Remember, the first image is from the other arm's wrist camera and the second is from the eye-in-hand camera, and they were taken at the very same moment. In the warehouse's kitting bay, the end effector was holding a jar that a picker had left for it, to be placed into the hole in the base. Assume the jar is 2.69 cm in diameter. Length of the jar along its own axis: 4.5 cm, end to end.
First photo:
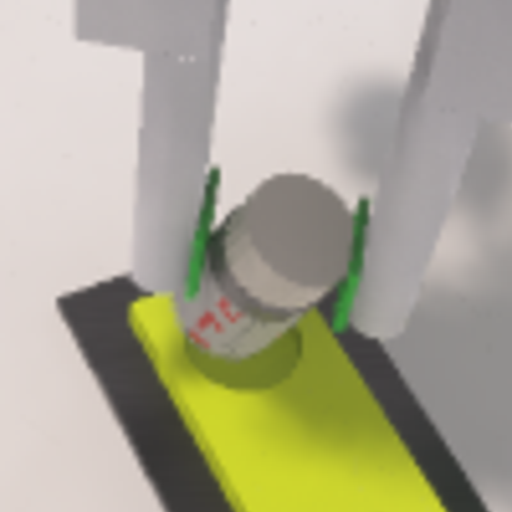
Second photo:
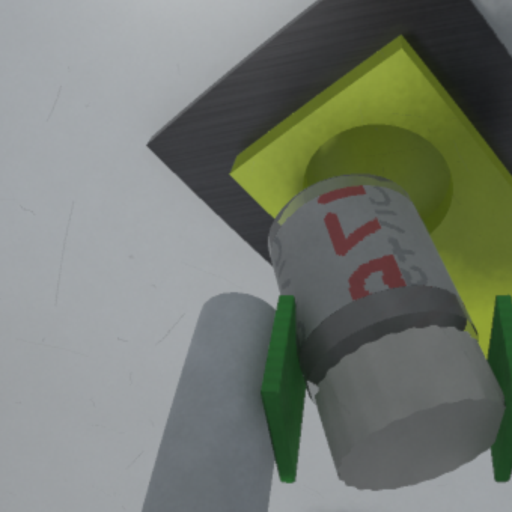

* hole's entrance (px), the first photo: [243, 340]
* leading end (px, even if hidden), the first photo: [221, 308]
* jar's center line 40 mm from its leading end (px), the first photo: [292, 240]
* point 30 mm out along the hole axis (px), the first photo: [259, 263]
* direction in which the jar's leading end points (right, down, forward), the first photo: [-0.21, 0.35, 0.91]
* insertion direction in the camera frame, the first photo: [0.04, 0.58, 0.81]
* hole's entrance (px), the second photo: [377, 191]
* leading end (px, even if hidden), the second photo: [339, 225]
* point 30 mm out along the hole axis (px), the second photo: [375, 295]
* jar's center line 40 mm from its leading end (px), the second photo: [413, 416]
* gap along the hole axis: 11 mm
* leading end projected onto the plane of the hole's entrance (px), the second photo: [343, 191]
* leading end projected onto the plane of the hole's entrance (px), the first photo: [216, 335]
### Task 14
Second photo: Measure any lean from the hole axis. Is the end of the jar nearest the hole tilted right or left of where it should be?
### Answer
left
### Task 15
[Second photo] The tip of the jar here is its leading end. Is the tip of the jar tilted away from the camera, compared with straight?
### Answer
No
